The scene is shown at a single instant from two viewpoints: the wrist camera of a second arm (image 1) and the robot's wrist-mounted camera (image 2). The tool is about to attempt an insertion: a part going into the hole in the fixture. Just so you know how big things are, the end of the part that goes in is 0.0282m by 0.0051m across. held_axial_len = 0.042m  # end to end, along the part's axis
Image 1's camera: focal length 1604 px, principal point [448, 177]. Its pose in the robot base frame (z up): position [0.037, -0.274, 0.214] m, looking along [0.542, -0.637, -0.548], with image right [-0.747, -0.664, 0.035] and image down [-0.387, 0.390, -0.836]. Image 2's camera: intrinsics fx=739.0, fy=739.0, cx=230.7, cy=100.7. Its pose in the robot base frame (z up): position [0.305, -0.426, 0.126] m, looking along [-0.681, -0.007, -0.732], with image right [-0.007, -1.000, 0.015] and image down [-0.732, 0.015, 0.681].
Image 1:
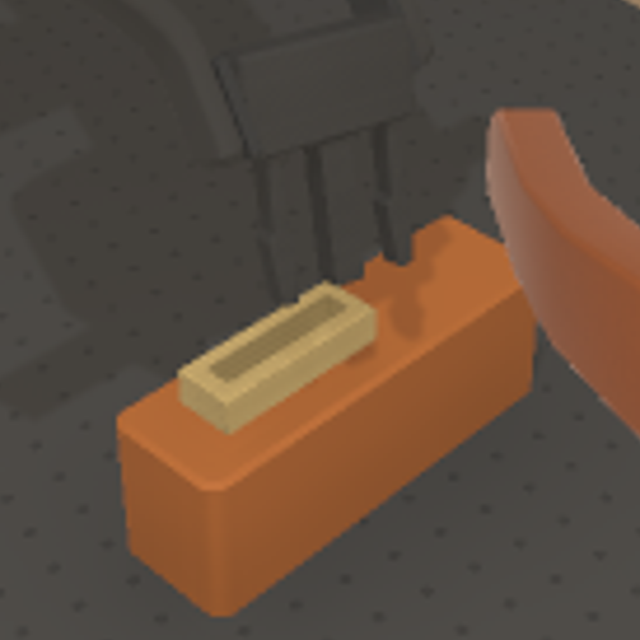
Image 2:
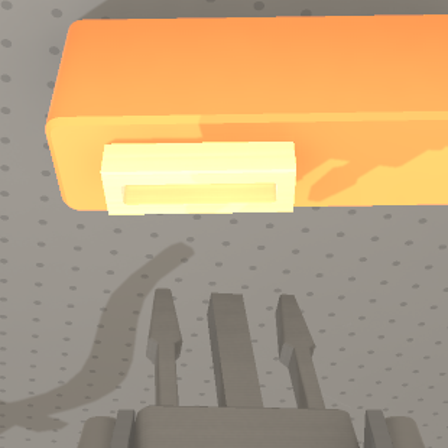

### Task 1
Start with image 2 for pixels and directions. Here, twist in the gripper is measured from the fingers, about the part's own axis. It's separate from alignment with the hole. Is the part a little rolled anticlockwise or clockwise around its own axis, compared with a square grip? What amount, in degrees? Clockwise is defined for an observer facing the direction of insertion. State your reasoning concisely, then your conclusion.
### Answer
Across its leading end, its midline runs from [153, 299] to [292, 305]
Square in the fingers, that would run from [153, 308] to [293, 296]
So it's rolled about 10° clockwise
=> 10° clockwise
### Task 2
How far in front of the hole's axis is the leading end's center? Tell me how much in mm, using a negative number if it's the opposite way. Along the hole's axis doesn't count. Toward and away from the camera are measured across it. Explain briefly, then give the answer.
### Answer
Image 2: leading end at [224, 302], hole at [199, 194]
Image 1: leading end at [342, 280], hole at [279, 337]
Let g be the gap along the axis, d the offset away from image 2's camera, and s the offset to the right in image 2
s ≈ 4.6 mm
In image 2 it looks 19.2 mm out along the axis: 0.77 g + 0.64 d - 0.01 s = 19.2
In image 1 it looks 8.9 mm out along the axis: 0.78 g - 0.48 d + 0.41 s = 8.9
Solving: g = 15.8 mm, d = 11.1 mm
=> -11.1
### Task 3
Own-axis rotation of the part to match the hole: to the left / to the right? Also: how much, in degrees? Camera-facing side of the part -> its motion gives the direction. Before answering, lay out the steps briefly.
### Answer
Across its leading end, its midline runs from [153, 299] to [292, 305]
Matched to the hole, that would run from [153, 309] to [293, 295]
So it's rolled about 11° to the right
=> 11° left
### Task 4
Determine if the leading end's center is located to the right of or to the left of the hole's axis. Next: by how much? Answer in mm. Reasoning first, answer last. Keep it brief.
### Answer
Leading end at [224, 302], hole at [199, 194]
Gap along the axis ≈ 15.9 mm
Pushed straight in, it lands at [223, 230]
Its miss has a component of 23.9 px to the right
Scale that way ≈ 5.26 px/mm
Offset = 23.9 / 5.26 = 4.5 mm
=> 4.5 mm right
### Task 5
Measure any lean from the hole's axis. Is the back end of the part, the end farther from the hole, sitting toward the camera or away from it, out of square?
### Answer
Toward the camera
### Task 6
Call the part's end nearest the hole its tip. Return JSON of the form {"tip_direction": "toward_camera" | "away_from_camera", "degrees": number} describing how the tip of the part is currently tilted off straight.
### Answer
{"tip_direction": "away_from_camera", "degrees": 15}
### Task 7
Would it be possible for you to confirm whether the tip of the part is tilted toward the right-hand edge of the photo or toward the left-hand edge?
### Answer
It is tilted toward the left-hand edge.
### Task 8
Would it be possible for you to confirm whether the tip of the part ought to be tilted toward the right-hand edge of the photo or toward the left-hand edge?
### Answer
It ought to be tilted toward the right-hand edge.
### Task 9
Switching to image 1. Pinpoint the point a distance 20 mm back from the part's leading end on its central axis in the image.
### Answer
[329, 166]
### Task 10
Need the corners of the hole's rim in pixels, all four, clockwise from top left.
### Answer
[205, 368], [327, 293], [349, 307], [228, 383]
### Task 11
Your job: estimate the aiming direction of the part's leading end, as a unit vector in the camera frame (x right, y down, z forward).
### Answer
[0.09, 0.94, 0.32]
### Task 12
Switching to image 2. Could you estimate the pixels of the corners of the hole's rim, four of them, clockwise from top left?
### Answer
[120, 185], [278, 182], [276, 202], [123, 205]
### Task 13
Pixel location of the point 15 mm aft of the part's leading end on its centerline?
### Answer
[234, 367]
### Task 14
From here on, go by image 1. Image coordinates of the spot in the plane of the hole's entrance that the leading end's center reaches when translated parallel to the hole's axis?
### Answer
[342, 354]
